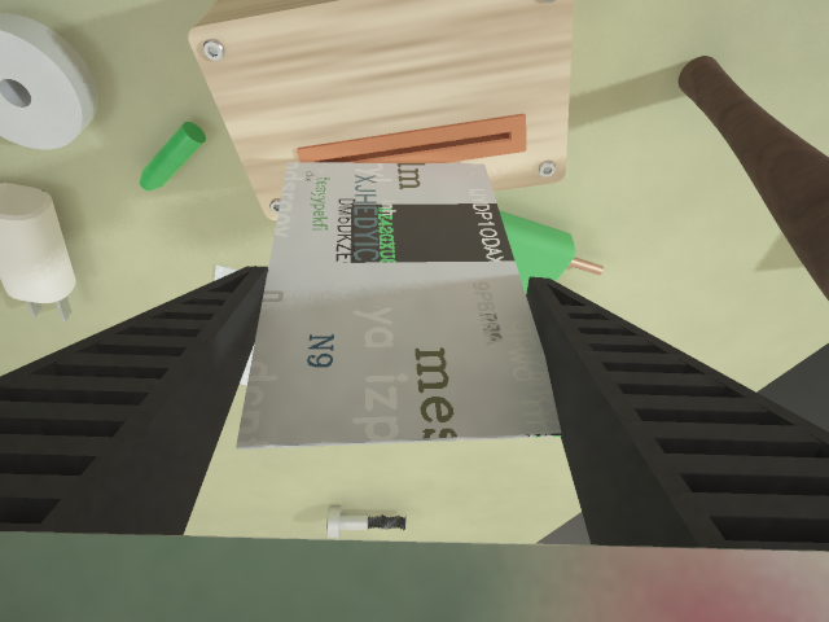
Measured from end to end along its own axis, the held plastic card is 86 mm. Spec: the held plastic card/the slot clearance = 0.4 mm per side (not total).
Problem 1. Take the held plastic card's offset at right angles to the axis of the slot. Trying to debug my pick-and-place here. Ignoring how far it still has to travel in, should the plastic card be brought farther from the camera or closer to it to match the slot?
Closer
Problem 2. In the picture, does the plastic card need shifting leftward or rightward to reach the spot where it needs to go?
It needs shifting rightward.
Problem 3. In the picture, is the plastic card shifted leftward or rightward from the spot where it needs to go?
It's shifted leftward.
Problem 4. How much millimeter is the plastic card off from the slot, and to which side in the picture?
6.4 mm to the left
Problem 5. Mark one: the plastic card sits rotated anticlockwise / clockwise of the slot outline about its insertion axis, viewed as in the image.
clockwise
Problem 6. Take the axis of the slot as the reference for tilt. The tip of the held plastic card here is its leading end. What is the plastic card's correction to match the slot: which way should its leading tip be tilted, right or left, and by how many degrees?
Right, 4 degrees
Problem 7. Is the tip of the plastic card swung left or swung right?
It's swung left.
